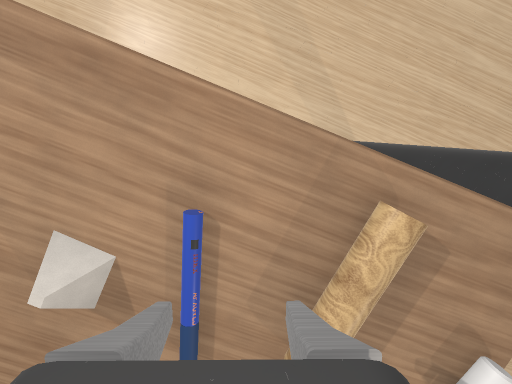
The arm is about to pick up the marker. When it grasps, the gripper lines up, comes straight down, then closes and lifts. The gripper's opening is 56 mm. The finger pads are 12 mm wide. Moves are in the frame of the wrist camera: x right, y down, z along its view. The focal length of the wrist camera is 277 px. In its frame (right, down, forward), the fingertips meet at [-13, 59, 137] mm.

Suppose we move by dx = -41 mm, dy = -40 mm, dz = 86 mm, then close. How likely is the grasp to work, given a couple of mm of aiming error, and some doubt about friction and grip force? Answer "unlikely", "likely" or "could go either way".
could go either way

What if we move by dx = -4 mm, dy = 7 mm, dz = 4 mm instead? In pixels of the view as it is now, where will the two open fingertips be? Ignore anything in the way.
[167, 321] and [278, 320]

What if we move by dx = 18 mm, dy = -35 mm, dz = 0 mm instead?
[209, 240] and [323, 240]

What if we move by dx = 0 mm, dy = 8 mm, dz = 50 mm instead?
[194, 292] and [277, 291]

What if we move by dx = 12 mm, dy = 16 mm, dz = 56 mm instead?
[214, 299] and [294, 299]
